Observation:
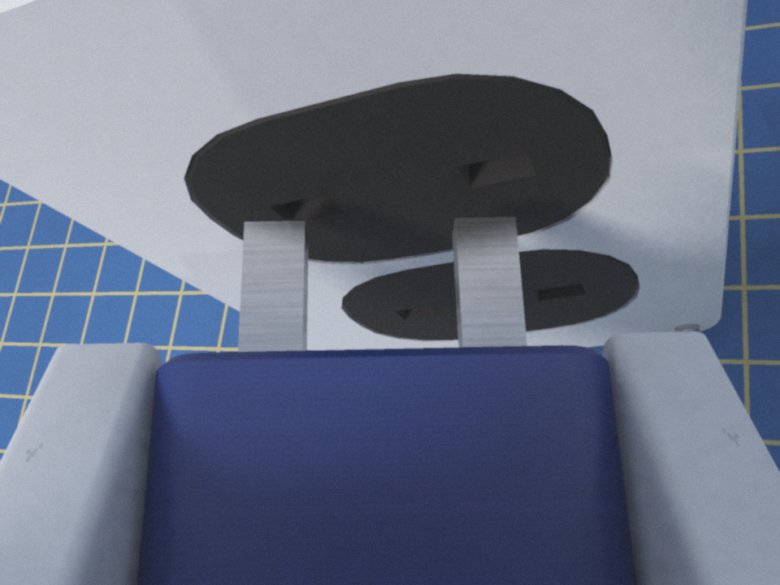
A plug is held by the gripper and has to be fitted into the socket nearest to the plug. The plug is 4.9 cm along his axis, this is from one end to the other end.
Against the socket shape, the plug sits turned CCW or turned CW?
CW
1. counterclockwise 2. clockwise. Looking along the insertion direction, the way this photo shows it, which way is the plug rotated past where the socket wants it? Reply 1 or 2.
2
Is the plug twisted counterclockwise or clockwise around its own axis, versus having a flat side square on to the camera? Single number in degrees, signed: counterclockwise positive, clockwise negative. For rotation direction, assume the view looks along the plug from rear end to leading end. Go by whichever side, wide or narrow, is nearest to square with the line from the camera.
0
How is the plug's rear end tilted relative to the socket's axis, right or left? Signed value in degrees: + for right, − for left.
0
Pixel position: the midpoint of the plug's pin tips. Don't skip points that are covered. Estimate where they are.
x=380, y=223
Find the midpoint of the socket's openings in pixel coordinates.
x=398, y=191
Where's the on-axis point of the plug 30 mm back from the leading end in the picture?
x=385, y=514
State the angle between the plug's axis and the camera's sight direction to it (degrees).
64 degrees
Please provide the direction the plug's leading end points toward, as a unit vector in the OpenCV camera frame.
[-0.02, -0.94, 0.35]
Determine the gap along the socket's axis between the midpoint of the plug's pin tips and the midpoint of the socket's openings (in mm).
3.9 mm
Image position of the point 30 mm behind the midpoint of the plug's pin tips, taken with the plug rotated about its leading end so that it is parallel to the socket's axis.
x=385, y=514
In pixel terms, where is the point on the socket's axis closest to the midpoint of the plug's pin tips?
x=399, y=223
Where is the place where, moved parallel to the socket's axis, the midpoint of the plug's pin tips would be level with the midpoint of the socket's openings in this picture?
x=379, y=191
